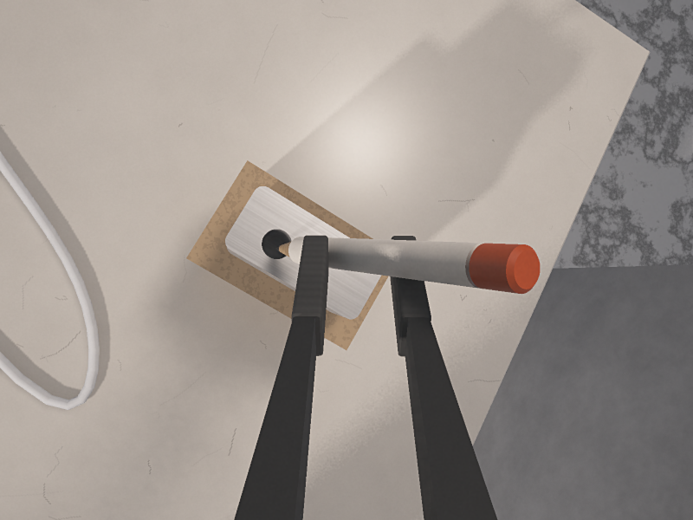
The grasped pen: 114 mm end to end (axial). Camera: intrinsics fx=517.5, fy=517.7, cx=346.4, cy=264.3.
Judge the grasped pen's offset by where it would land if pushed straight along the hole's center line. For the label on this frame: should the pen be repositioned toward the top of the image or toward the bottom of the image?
Top

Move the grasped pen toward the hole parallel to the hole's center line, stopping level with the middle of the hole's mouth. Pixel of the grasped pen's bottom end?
x=276, y=248

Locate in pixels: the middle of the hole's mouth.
x=276, y=244

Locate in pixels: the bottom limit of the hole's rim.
x=276, y=259

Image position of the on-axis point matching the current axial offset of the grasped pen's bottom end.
x=277, y=243

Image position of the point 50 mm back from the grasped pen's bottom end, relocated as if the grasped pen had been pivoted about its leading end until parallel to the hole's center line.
x=290, y=238

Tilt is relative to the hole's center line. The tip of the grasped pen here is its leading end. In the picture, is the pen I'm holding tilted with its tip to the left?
Yes

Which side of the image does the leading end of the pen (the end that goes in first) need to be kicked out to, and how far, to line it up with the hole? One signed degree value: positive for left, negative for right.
-20°

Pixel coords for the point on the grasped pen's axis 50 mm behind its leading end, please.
x=347, y=254

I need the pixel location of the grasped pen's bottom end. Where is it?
x=276, y=248

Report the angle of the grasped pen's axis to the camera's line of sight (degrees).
24°

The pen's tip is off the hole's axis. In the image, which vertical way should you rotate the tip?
Down

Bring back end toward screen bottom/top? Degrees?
Toward screen top, 5°

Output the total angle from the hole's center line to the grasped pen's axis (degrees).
20°
